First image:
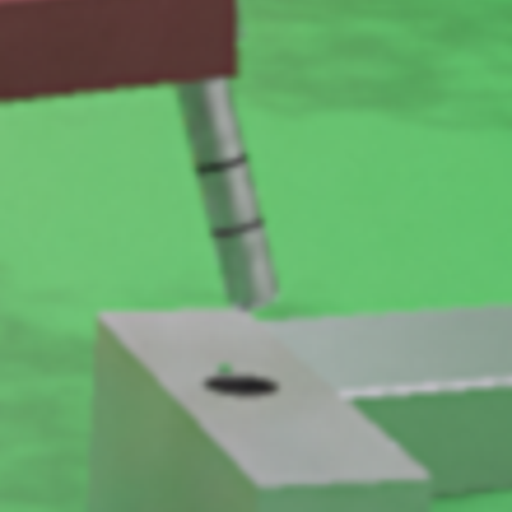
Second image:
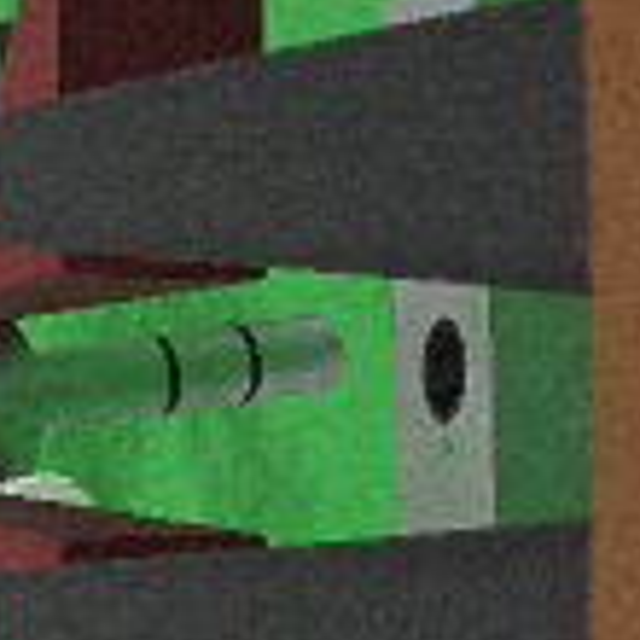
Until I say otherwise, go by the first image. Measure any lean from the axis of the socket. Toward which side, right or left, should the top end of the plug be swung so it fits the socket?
right
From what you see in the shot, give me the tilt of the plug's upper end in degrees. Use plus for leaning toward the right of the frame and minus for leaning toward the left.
-17°
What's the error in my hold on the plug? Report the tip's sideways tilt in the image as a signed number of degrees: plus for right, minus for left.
17°
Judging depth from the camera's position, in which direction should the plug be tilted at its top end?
Toward the camera's position
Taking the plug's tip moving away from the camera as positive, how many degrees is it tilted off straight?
-3°
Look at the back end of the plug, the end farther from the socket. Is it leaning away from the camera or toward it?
Away
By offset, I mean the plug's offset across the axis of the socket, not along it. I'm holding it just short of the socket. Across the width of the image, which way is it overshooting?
To the right.
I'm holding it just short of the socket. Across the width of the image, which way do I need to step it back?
To the left.
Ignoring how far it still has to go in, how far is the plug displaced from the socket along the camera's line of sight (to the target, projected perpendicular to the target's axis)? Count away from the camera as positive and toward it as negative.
-1 mm
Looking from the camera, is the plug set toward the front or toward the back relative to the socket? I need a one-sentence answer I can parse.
It is set toward the front.
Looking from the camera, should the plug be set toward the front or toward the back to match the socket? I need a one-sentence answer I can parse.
It should be set toward the back.
